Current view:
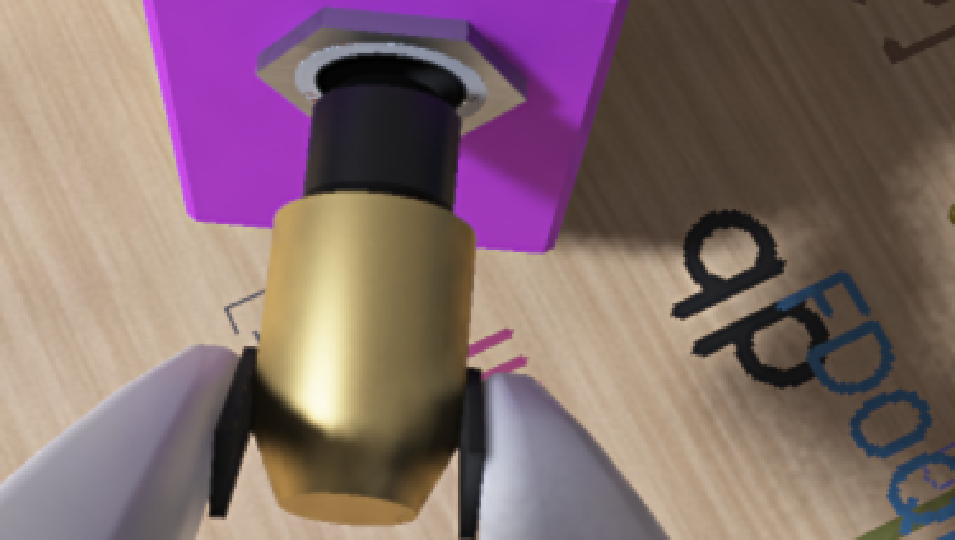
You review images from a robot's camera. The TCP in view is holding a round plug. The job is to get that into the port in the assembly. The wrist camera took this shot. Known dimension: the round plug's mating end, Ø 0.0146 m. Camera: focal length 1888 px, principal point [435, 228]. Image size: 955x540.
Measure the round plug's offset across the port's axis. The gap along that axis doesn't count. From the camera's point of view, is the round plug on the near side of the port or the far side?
The near side.
